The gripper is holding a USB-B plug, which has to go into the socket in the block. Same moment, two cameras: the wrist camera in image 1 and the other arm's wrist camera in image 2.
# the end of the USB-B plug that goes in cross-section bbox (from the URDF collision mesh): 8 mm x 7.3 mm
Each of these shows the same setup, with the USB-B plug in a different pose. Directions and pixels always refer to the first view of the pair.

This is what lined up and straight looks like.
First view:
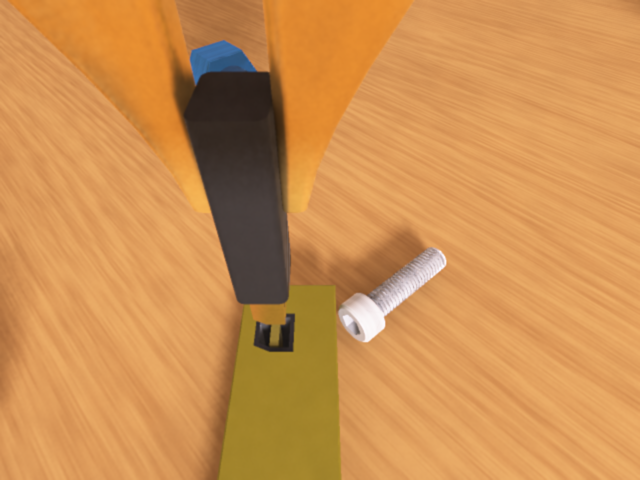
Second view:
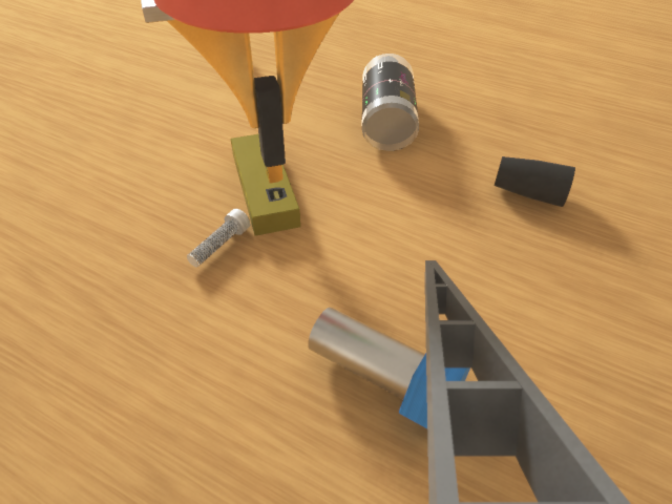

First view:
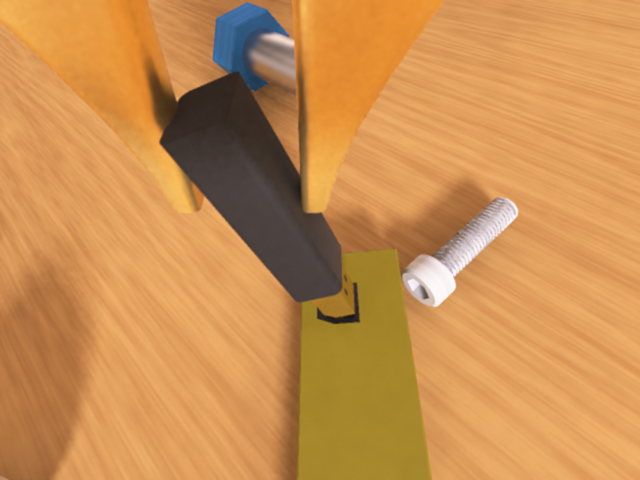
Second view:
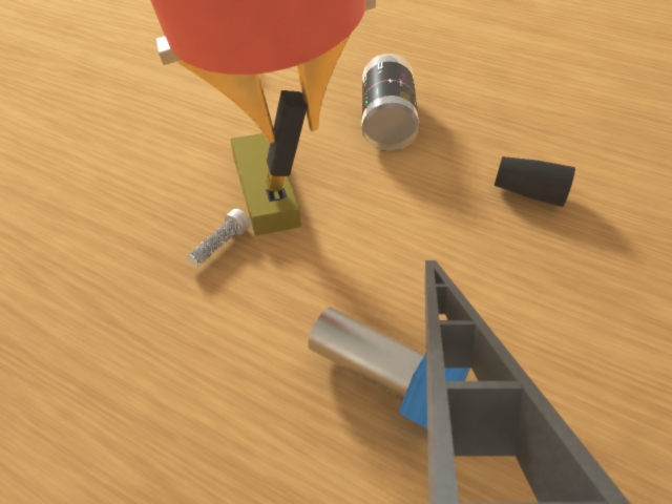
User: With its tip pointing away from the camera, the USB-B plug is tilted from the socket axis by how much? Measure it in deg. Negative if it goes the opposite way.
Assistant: -6

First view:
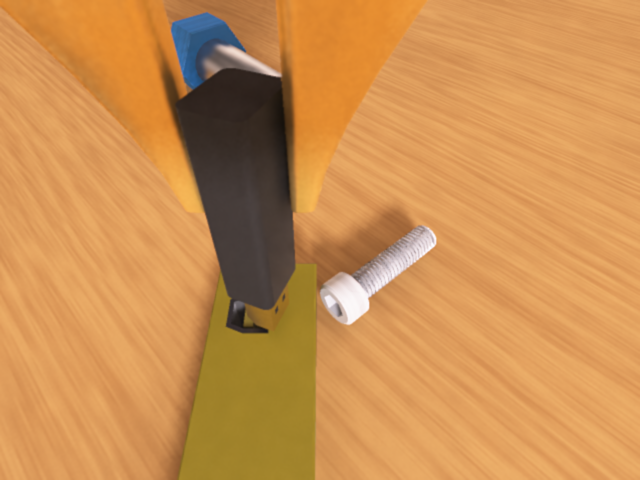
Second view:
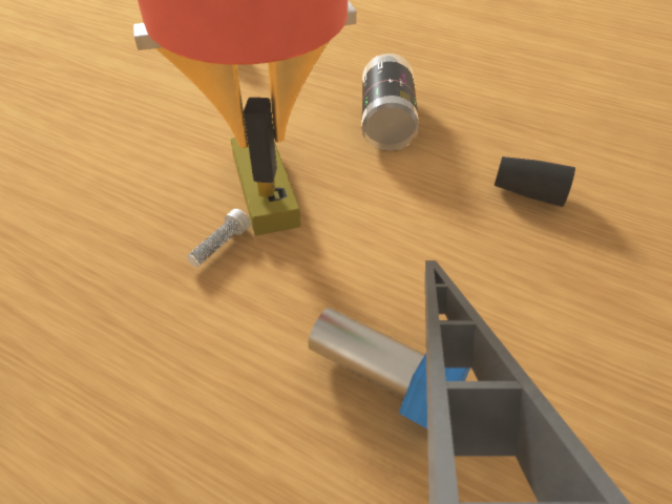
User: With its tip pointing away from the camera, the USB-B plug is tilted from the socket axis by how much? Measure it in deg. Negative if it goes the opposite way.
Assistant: -2

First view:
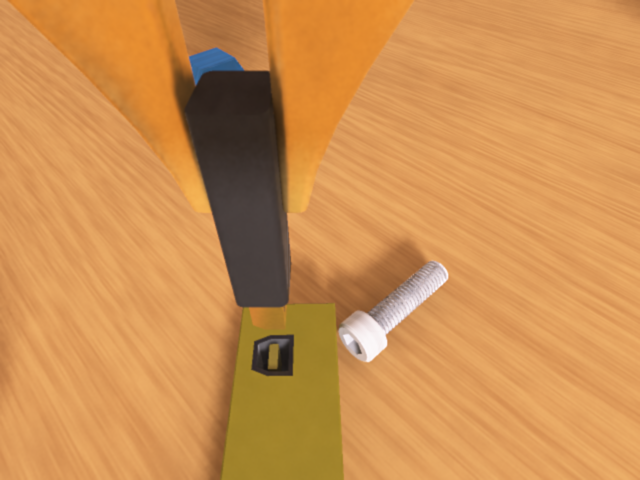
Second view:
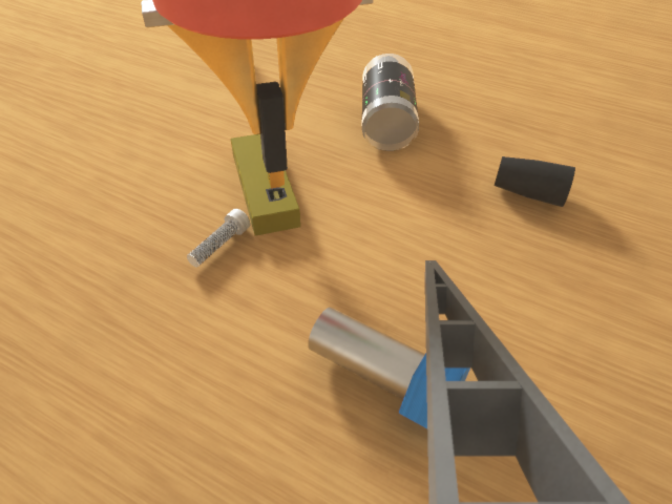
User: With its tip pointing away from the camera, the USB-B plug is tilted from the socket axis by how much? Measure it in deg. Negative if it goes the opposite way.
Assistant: -2
